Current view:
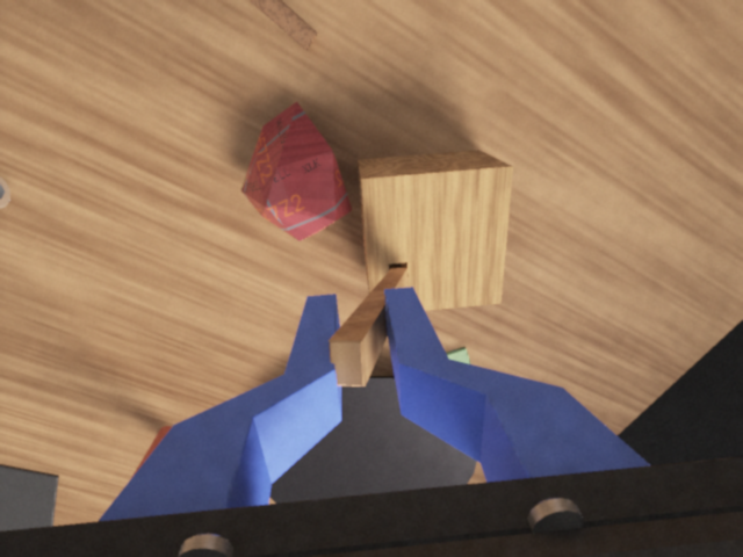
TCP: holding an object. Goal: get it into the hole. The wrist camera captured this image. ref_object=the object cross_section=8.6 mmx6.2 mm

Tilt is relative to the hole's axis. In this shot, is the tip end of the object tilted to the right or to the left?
It's tilted to the right.
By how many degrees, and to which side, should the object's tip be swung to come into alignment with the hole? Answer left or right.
9 degrees, left
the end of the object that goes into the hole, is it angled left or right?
right
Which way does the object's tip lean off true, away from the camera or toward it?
Away
